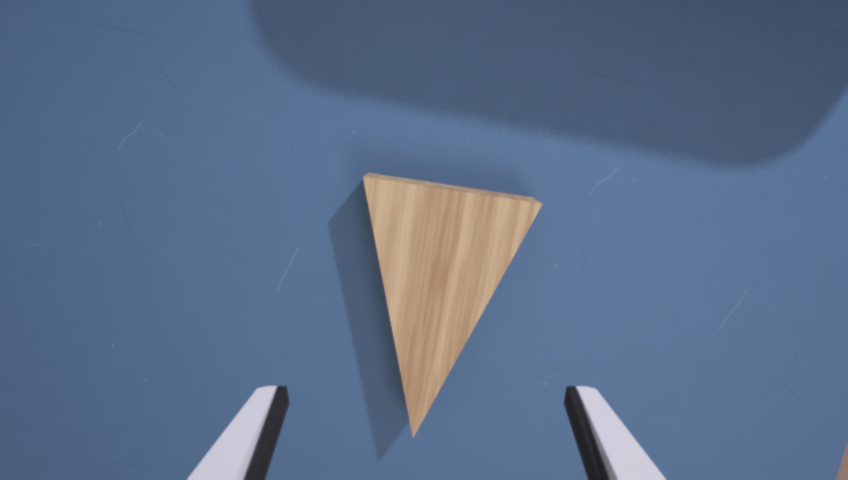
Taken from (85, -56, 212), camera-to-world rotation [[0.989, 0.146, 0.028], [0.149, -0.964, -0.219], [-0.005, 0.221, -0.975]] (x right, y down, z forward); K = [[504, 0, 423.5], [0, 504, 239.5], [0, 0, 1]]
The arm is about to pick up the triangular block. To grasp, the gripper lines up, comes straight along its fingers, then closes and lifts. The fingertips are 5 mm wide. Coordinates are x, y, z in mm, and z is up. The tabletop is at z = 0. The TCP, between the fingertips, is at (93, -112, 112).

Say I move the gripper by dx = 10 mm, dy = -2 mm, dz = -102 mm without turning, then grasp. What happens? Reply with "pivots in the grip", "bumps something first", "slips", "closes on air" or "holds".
holds

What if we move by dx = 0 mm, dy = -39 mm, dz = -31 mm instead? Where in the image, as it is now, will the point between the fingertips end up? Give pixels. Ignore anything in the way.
(406, 456)

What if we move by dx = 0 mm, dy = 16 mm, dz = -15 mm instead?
(436, 303)

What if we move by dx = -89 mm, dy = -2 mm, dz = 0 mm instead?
(12, 343)

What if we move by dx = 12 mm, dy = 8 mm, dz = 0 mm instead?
(488, 369)

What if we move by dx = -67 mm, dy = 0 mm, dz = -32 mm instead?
(186, 299)

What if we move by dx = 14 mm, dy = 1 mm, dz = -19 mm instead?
(481, 359)
